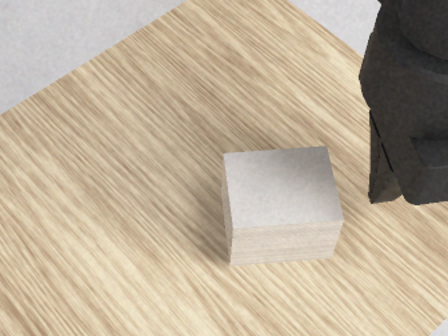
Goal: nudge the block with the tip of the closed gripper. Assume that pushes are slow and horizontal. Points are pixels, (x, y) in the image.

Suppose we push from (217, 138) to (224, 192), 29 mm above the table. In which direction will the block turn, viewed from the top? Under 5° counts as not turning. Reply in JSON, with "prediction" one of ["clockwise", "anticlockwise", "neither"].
{"prediction": "anticlockwise"}
